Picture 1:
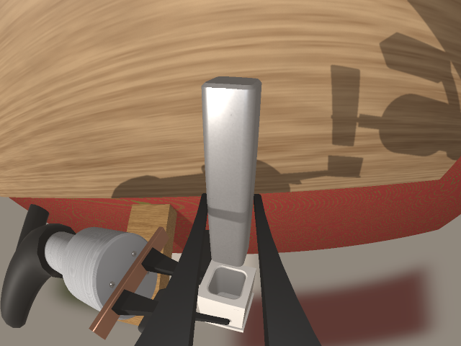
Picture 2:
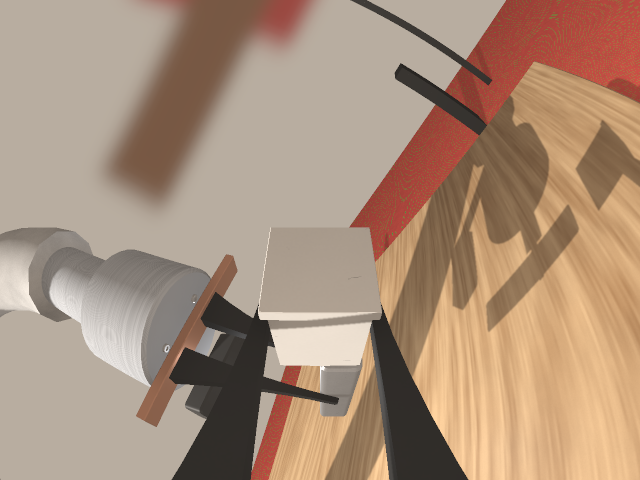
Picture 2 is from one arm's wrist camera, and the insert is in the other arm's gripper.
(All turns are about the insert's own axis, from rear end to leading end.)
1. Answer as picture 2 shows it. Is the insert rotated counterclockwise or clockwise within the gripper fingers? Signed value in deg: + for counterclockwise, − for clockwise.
+15
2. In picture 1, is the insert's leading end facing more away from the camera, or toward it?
Away
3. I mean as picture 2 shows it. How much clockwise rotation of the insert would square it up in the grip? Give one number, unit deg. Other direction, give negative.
+15
